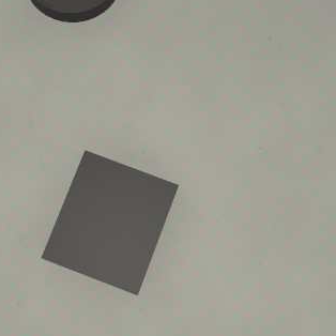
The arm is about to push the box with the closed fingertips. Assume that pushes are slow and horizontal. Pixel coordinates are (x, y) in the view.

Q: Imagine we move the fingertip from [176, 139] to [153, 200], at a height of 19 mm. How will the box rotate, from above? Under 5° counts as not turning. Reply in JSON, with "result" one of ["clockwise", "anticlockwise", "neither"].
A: {"result": "clockwise"}
